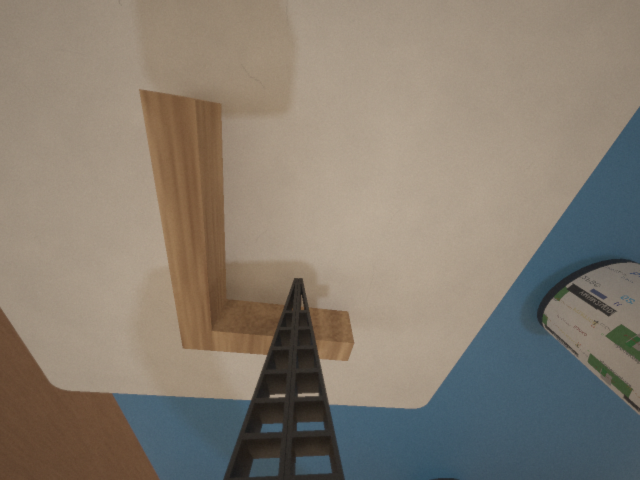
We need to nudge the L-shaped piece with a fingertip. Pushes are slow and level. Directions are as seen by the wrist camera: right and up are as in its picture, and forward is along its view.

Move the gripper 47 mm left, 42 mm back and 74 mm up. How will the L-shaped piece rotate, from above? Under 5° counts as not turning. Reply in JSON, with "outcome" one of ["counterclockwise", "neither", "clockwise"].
{"outcome": "counterclockwise"}
